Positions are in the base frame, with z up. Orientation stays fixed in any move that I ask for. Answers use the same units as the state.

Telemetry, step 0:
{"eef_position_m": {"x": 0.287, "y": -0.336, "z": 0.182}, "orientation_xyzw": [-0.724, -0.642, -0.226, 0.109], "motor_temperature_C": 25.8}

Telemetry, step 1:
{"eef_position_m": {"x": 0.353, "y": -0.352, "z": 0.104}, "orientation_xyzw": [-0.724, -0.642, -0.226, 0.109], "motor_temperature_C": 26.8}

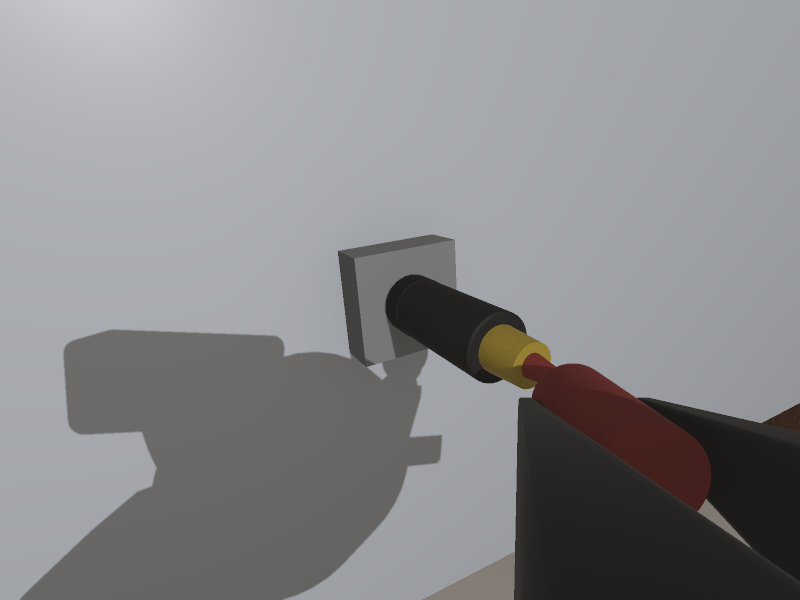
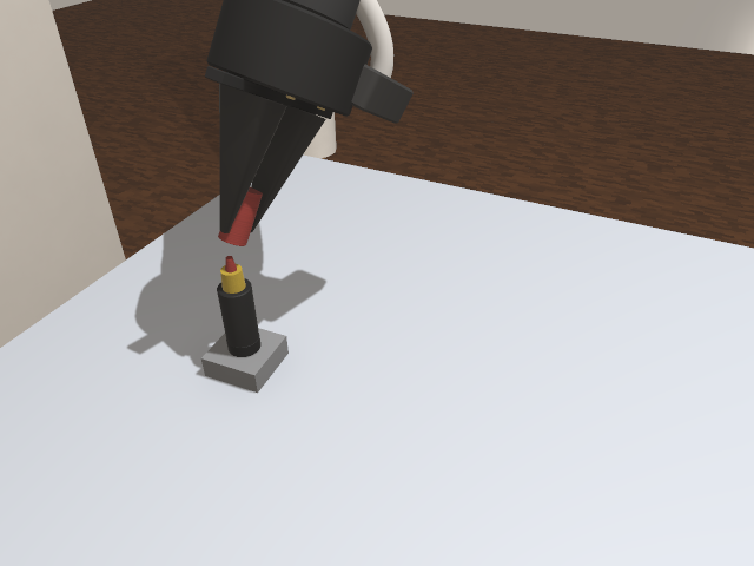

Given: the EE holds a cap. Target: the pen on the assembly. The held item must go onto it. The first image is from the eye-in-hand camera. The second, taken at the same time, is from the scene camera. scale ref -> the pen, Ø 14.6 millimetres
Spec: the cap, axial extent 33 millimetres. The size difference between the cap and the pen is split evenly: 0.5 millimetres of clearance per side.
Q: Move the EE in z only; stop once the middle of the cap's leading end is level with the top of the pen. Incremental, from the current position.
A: {"x": 0.000, "y": 0.000, "z": -0.009}
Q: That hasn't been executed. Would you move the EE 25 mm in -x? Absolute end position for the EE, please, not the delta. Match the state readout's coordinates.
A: {"x": 0.328, "y": -0.352, "z": 0.104}
